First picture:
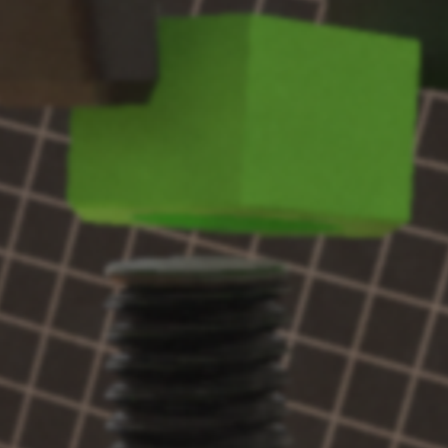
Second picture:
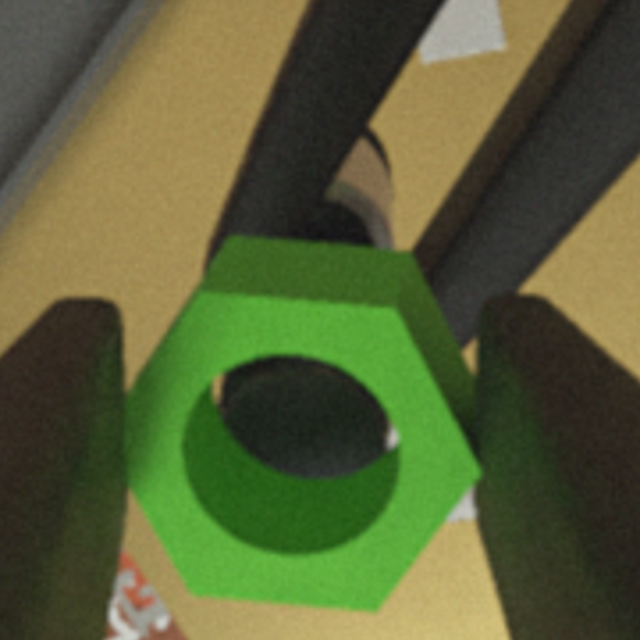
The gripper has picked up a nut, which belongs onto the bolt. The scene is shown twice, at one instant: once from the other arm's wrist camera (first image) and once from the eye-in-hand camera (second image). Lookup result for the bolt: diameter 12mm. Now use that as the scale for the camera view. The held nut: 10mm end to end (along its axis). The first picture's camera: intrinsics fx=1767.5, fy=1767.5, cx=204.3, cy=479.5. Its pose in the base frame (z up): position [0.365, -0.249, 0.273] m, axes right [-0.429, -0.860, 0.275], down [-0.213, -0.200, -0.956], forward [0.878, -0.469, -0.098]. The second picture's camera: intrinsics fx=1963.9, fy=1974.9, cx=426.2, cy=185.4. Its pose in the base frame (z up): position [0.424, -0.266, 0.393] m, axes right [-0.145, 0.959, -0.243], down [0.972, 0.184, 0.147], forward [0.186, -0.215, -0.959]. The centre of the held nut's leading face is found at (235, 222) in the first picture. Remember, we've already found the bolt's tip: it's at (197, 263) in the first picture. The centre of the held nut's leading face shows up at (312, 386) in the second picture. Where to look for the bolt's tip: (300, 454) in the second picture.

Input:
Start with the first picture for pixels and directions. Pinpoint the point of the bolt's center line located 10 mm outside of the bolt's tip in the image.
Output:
(196, 99)
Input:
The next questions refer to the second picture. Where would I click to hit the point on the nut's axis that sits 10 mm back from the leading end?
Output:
(291, 454)
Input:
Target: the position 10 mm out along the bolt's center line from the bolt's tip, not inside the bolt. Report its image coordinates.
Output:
(296, 516)
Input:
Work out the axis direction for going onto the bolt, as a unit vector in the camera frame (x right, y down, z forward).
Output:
[-0.04, -0.24, 0.97]
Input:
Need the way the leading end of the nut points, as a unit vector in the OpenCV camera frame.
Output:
[0.07, -0.30, 0.95]
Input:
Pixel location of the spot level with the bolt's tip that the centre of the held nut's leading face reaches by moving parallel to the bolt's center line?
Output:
(313, 372)
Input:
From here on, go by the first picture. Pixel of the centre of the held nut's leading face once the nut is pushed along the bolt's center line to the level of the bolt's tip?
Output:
(235, 269)
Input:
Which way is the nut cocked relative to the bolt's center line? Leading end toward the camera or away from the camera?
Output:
toward
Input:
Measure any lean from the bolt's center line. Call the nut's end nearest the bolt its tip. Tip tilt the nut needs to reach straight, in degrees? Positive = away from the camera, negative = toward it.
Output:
+6°
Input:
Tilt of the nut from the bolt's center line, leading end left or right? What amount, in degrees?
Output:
left, 3 degrees
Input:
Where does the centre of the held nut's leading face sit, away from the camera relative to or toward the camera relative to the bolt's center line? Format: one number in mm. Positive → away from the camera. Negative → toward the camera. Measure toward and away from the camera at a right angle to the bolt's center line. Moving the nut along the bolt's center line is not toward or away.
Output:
-5.1
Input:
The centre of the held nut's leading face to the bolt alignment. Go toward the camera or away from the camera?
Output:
away
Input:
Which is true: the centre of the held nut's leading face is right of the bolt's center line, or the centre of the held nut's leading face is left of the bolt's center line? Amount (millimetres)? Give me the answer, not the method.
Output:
right, 2.3 mm
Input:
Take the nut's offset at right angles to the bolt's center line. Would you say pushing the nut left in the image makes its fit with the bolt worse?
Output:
No
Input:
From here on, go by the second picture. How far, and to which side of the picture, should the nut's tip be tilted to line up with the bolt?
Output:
6° to the left
